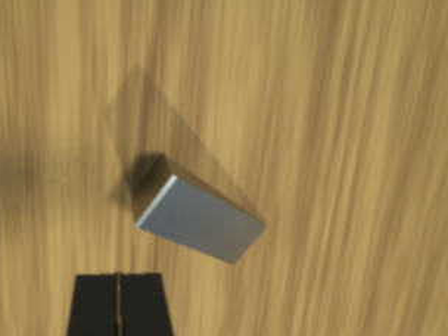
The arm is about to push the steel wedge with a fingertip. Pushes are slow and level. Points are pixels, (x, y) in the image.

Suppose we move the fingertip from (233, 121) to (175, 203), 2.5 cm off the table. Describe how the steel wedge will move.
It slides, and turns counterclockwise by about 30° (seen from above).
